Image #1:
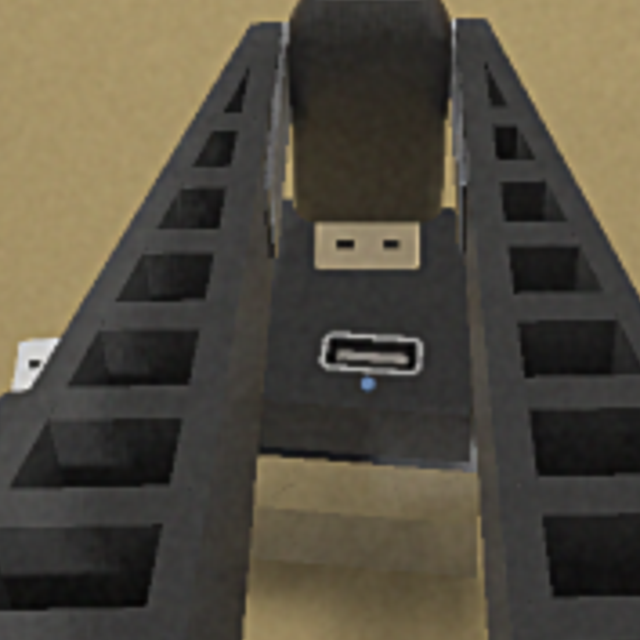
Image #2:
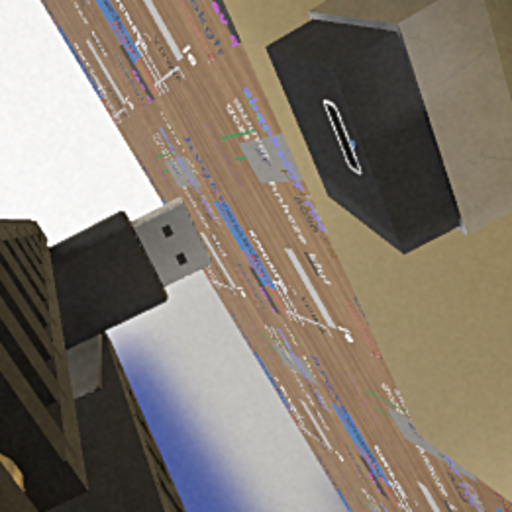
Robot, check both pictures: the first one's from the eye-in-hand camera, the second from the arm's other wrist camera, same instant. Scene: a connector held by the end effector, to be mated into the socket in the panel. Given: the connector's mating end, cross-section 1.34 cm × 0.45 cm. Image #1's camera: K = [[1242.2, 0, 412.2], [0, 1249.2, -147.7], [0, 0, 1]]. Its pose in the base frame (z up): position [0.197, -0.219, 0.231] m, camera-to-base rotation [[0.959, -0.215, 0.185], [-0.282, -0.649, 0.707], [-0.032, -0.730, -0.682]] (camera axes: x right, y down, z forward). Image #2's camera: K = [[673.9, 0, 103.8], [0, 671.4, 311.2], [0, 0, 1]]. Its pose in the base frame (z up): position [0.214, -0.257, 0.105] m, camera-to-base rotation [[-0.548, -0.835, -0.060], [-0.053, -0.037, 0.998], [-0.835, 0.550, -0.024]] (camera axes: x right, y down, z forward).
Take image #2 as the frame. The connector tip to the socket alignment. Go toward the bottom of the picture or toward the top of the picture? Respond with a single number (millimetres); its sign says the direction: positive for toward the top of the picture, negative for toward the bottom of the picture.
2.0
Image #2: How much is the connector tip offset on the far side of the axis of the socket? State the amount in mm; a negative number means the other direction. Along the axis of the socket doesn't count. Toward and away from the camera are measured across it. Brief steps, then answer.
Image #2: tip at (197, 229), socket at (343, 137)
Image #1: tip at (367, 257), socket at (371, 353)
Let g be the gap along the axis, d the offset away from image #2's camera, and s the offset downward in image #2
s ≈ 2.0 mm
In image #2 it looks 28.8 mm out along the axis: 0.97 g + 0.25 d = 28.8
In image #1 it looks 11.8 mm out along the axis: 0.6 g + 0.78 d - 0.18 s = 11.8
Solving: g = 32.0 mm, d = -9.0 mm
Answer: -9.0
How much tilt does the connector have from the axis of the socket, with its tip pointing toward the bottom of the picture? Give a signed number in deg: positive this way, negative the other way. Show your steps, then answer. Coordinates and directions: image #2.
Tip at (197, 229)
20 mm back along its center line: (100, 278)
If it were straight, that would be at (102, 282)
The difference has a component of 4.3 px toward the top of the picture
At about 5.34 px/mm, that's 4.3 / 5.34 = 0.8 mm
Its tail end leans asin(0.8 / 20) = 2° that way, so its tip points toward the bottom of the picture
Answer: 2
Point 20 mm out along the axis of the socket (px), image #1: (367, 263)
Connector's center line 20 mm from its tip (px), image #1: (368, 144)
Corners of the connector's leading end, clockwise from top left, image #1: (318, 243), (417, 244), (418, 270), (316, 270)
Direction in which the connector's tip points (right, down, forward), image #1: [-0.02, 0.86, 0.51]
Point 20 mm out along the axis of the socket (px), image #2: (246, 190)
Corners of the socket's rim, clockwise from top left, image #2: (324, 102), (335, 106), (360, 172), (350, 165)
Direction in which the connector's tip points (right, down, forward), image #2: [0.89, -0.43, -0.16]
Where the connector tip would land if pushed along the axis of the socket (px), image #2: (360, 140)
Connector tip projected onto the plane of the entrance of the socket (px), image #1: (374, 407)
